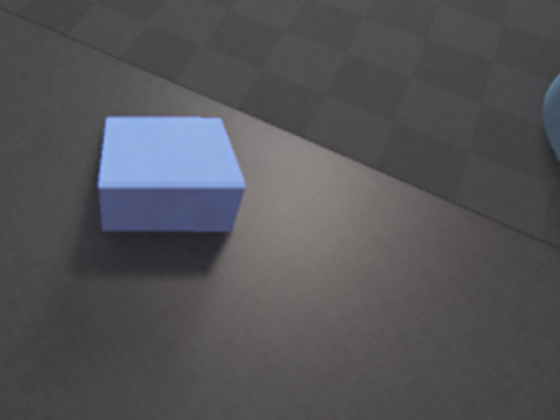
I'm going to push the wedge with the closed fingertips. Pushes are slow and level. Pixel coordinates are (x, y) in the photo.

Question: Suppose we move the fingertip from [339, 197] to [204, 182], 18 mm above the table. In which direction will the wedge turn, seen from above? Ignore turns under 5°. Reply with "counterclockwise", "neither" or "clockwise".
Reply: clockwise

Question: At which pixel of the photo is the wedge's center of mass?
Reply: [167, 172]

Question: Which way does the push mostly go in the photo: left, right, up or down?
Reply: left
